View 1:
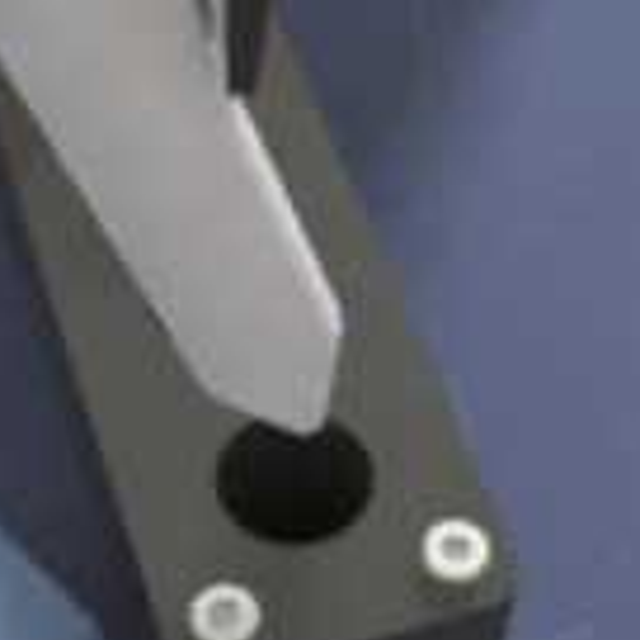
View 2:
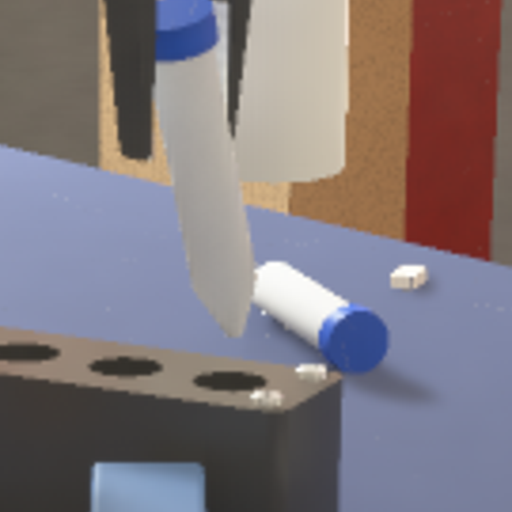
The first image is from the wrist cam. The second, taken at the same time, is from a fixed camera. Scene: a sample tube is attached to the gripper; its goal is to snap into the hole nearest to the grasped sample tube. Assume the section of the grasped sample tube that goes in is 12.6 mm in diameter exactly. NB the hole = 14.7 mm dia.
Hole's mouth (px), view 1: (294, 477)
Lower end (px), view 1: (307, 417)
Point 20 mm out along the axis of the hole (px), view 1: (295, 336)
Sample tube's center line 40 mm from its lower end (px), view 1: (128, 87)
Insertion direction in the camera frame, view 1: [0.00, 0.46, 0.89]
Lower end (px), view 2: (235, 333)
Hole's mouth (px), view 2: (230, 381)
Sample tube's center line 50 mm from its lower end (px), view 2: (189, 98)
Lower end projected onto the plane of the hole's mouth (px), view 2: (234, 380)
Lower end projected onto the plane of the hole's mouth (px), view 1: (306, 478)
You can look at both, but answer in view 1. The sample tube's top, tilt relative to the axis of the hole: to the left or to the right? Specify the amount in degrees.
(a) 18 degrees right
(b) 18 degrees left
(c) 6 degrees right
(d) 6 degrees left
b
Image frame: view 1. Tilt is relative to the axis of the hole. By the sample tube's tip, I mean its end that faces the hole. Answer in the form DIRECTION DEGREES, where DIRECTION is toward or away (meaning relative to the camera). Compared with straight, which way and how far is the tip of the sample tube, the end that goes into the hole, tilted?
away 2
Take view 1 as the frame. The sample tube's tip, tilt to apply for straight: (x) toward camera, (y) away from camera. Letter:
x
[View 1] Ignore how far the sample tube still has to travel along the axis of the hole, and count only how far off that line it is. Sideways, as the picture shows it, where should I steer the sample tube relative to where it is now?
Further left
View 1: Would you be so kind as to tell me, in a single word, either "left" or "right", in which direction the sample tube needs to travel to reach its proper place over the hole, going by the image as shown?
left
